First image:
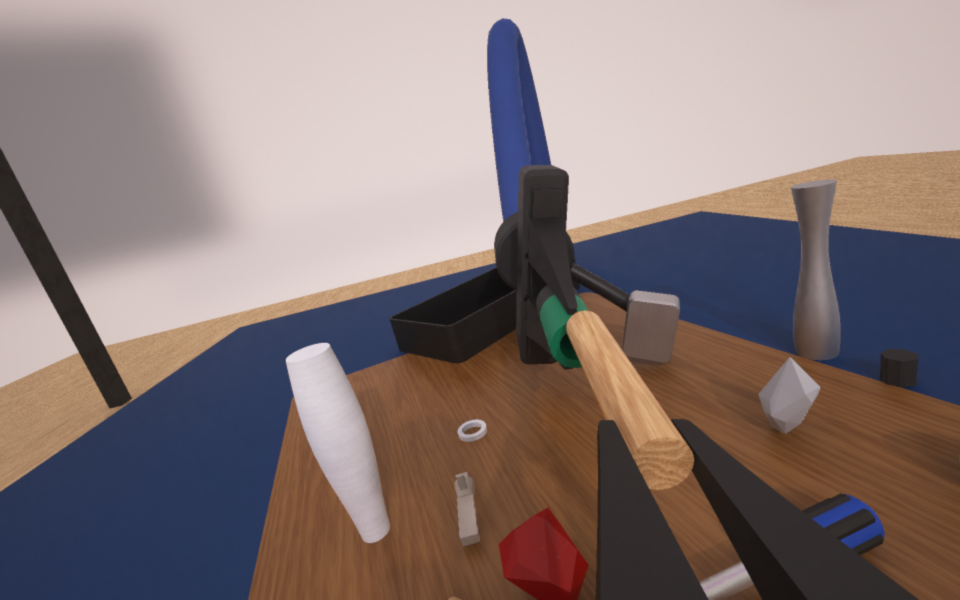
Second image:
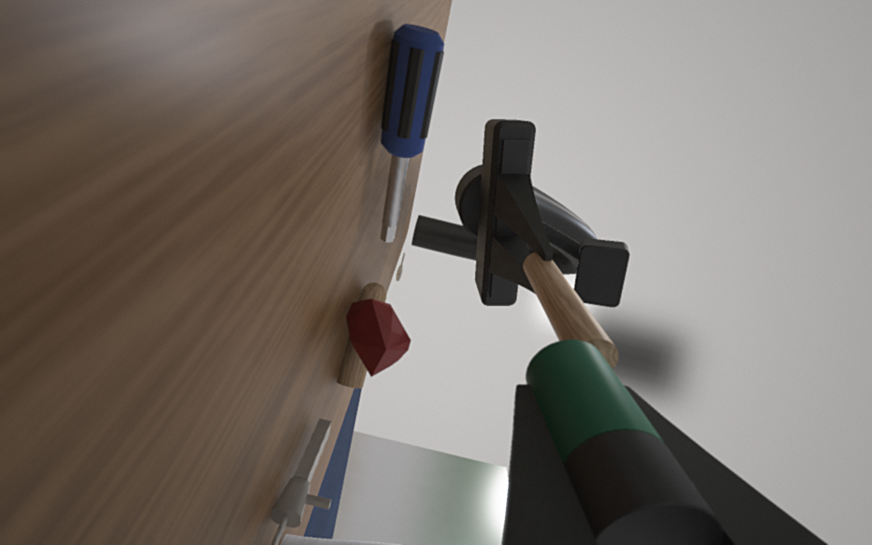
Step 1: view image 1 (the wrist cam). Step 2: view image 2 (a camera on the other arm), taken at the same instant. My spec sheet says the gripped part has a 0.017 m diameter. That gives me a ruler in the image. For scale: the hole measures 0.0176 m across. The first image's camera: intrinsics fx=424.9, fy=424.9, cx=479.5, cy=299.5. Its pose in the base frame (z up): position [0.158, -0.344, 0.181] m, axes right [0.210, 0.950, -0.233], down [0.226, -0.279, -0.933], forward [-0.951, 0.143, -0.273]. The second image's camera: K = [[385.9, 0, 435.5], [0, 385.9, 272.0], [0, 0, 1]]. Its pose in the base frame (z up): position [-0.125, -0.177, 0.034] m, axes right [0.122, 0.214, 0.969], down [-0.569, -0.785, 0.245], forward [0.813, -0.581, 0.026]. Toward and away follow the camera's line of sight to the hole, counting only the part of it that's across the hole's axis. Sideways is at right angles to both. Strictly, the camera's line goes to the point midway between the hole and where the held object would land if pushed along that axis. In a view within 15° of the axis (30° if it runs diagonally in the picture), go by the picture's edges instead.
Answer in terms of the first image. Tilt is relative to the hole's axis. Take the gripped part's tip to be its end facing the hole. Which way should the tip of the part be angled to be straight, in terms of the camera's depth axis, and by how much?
Toward the camera, 2°

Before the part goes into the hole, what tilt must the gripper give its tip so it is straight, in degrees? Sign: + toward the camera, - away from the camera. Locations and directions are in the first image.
+2°

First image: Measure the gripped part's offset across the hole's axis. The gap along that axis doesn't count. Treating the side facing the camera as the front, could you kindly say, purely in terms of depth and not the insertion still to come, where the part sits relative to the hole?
In front of it

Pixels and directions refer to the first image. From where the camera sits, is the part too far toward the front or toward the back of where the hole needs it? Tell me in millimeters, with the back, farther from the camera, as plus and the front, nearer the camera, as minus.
-11.0 mm

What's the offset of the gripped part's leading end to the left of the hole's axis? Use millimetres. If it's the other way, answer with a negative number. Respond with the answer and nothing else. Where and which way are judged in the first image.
-6.7
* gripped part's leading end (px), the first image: [584, 327]
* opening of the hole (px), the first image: [577, 344]
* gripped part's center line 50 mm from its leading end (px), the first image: [613, 379]
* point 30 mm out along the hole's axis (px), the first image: [591, 375]
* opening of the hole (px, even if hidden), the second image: [565, 372]
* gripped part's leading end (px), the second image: [594, 359]
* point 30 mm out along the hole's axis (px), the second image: [542, 328]
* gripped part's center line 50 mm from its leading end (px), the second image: [558, 298]
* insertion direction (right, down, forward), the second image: [0.01, 0.38, -0.92]
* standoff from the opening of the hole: 6.9 mm
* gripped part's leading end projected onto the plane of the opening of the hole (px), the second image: [602, 370]
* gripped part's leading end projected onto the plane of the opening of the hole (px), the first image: [580, 321]

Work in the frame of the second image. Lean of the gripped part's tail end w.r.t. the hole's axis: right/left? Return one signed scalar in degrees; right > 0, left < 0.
2
